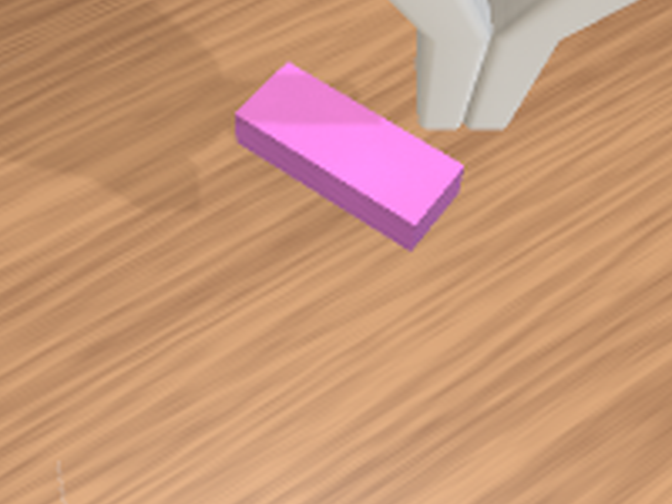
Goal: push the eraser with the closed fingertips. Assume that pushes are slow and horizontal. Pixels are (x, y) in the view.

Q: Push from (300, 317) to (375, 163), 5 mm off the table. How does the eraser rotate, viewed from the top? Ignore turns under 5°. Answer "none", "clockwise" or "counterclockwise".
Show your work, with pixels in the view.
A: In the view, it goes mostly up.
The center of mass is at (347, 153). Projected to the push's height, it's at (346, 157).
The push's line passes right of the center of mass.
Pushing up, right of the center of mass, turns it counterclockwise.
Answer: counterclockwise
